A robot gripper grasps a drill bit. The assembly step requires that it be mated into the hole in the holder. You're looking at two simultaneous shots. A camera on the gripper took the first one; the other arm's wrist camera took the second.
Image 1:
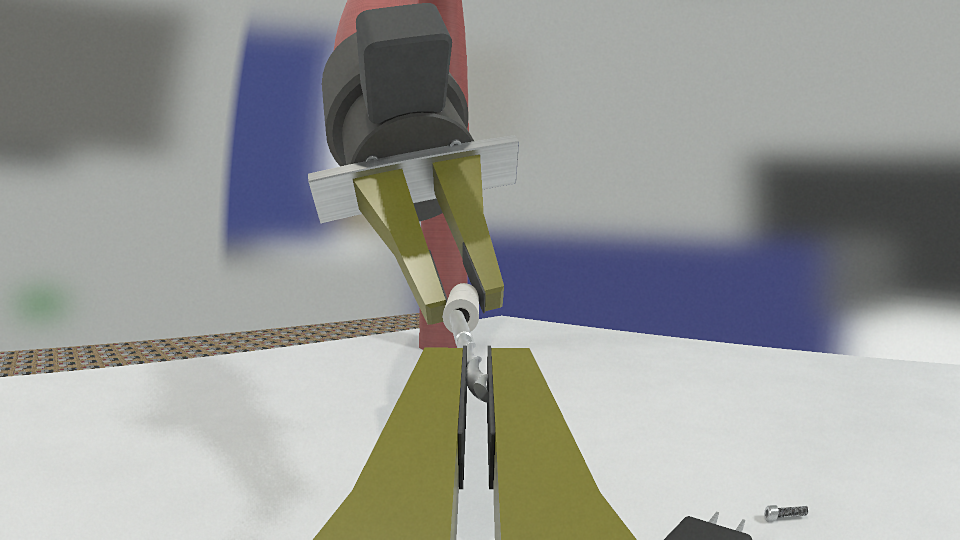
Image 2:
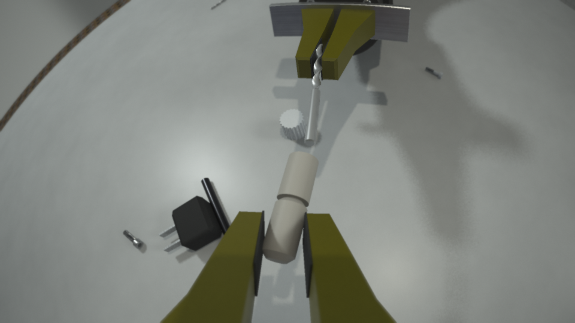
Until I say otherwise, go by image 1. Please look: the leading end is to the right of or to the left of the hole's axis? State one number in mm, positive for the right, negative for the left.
-1
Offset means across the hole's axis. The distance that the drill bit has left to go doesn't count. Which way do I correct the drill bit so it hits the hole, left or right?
right
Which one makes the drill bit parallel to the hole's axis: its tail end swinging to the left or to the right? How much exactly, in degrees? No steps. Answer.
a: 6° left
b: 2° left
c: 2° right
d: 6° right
a
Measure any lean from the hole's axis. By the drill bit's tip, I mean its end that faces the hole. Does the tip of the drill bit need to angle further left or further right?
Further right
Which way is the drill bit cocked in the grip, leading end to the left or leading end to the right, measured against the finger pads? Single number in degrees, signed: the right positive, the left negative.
-7
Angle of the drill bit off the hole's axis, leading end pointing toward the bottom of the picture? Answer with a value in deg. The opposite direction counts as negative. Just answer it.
0
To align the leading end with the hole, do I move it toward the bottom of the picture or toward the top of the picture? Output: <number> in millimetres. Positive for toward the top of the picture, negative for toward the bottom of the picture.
-1
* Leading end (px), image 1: [456, 316]
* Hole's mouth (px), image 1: [460, 317]
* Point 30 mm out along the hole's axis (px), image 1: [455, 349]
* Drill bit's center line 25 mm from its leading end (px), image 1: [465, 343]
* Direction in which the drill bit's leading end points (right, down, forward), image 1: [-0.10, -0.12, 0.99]
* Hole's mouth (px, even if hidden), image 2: [303, 160]
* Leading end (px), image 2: [309, 143]
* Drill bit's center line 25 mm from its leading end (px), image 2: [316, 87]
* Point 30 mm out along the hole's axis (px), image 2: [321, 91]
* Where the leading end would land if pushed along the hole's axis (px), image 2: [306, 158]
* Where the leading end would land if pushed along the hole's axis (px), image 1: [457, 312]
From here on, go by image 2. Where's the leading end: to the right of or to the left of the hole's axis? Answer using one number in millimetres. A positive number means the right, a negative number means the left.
+1
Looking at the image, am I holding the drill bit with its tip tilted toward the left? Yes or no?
No
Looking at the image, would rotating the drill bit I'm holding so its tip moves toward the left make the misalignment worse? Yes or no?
No
